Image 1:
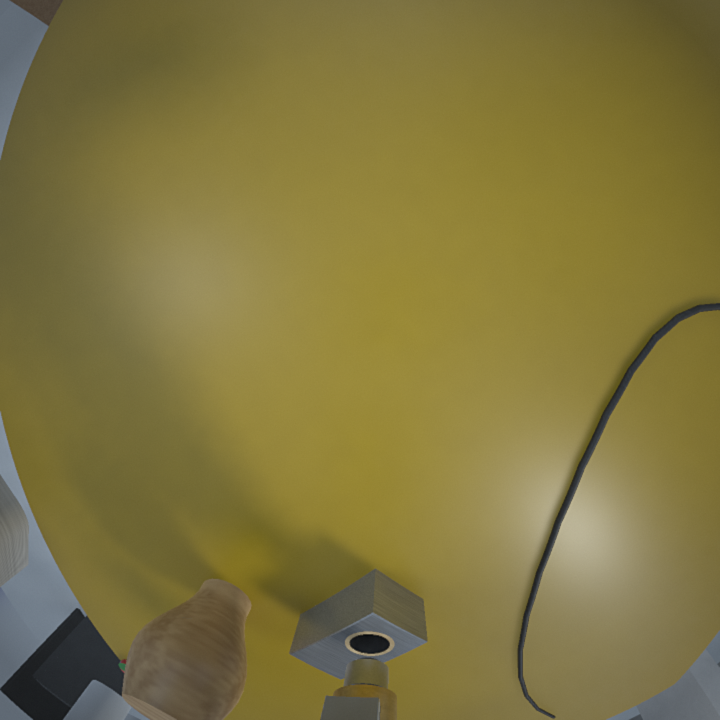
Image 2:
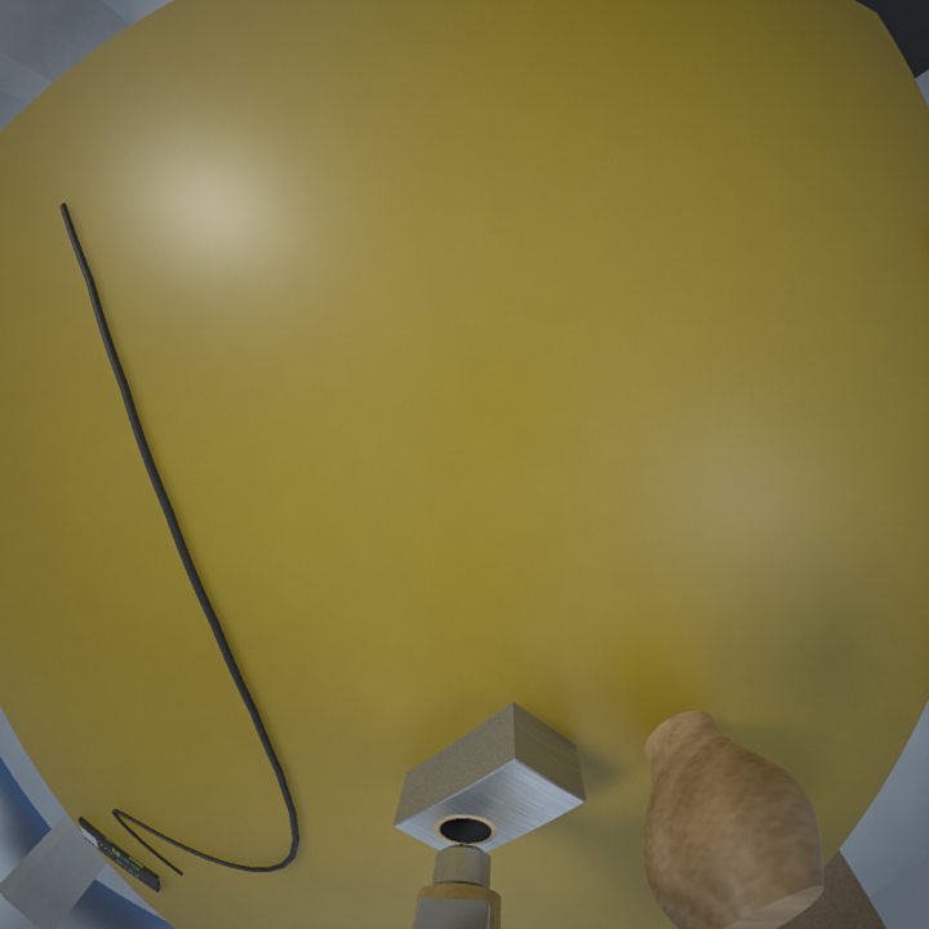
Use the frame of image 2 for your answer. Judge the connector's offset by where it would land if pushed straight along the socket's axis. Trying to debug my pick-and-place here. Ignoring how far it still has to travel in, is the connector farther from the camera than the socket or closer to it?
Closer
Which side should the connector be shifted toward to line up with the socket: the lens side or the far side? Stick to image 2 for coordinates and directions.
the far side
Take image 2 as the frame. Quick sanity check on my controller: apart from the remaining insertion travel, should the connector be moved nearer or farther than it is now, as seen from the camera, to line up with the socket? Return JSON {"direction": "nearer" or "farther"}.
{"direction": "farther"}
